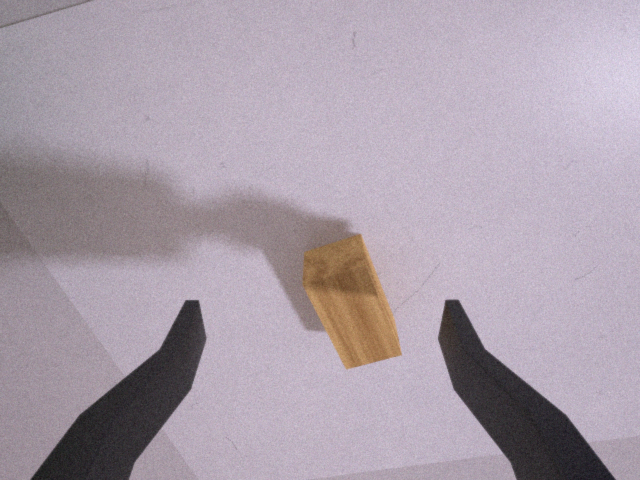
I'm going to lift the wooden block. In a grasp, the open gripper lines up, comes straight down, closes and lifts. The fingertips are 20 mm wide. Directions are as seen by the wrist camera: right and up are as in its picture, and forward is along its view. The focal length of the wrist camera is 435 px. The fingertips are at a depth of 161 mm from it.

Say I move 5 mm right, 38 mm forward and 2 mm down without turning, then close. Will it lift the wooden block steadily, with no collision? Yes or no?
Yes

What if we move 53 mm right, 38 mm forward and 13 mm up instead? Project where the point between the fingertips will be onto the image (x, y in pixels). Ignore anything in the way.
(437, 275)
